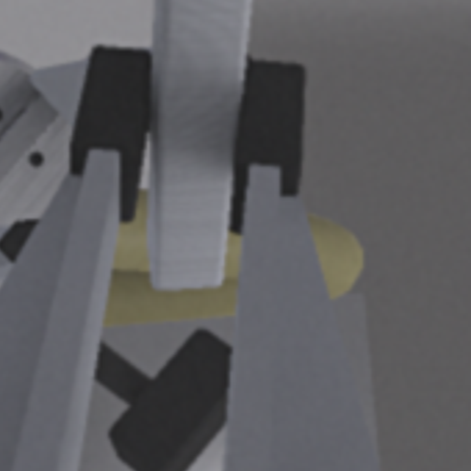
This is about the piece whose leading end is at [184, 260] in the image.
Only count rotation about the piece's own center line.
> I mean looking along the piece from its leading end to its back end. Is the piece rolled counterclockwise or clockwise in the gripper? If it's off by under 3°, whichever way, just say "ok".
clockwise
